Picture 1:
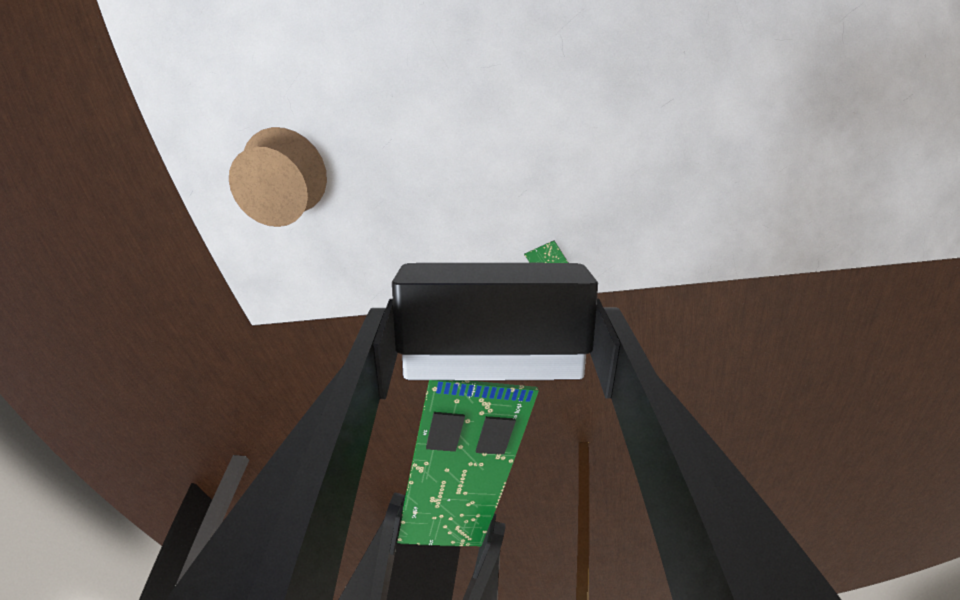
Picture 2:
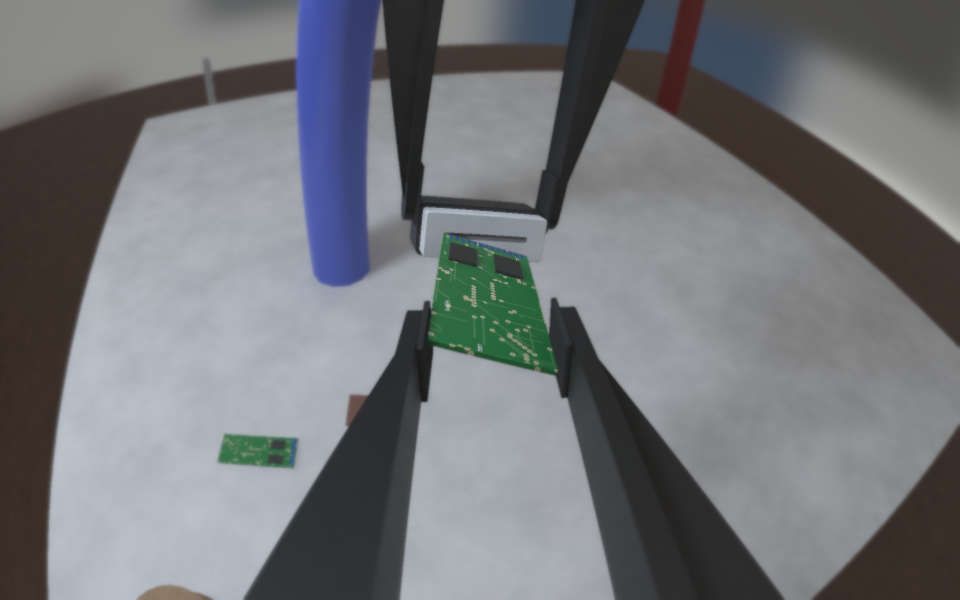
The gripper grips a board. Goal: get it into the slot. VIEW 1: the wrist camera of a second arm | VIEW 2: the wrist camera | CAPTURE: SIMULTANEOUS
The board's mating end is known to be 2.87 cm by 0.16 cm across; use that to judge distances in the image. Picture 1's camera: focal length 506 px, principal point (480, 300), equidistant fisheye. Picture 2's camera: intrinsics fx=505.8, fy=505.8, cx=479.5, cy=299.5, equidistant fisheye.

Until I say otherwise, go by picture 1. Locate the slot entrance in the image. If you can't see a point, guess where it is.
(493, 365)

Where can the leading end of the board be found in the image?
(485, 383)

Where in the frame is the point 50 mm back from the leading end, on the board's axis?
(449, 510)

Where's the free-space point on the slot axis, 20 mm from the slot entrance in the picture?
(492, 433)

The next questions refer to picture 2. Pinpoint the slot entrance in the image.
(486, 237)

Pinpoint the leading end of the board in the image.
(485, 246)

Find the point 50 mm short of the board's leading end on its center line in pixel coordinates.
(490, 317)

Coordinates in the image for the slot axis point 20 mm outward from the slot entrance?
(503, 253)

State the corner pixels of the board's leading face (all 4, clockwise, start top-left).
(443, 232), (526, 255), (525, 260), (442, 236)

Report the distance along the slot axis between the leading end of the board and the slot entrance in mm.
5.7 mm

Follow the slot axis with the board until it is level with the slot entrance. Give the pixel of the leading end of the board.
(480, 241)

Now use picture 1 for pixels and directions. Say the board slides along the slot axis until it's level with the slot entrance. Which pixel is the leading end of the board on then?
(485, 363)

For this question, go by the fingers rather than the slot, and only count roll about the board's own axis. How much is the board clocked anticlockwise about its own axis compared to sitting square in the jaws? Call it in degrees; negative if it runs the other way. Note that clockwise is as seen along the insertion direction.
-18

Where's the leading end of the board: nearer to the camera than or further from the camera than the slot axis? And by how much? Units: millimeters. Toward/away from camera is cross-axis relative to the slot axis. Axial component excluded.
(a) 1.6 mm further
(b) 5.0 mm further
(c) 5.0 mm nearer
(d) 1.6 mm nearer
a

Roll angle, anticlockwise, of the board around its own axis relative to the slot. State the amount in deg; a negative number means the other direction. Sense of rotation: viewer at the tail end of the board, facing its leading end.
-9

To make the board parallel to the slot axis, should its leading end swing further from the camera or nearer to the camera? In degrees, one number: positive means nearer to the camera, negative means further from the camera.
-6

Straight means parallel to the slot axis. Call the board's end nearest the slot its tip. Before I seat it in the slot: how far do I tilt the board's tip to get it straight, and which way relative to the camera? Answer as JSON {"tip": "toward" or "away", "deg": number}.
{"tip": "away", "deg": 6}

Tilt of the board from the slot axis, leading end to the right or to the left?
Right

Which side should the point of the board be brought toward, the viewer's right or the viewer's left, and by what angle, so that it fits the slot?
The viewer's left, 13°

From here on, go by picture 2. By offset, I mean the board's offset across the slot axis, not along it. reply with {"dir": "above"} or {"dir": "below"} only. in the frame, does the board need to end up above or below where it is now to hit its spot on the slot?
{"dir": "above"}

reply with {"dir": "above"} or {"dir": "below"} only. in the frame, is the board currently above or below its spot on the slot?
{"dir": "below"}
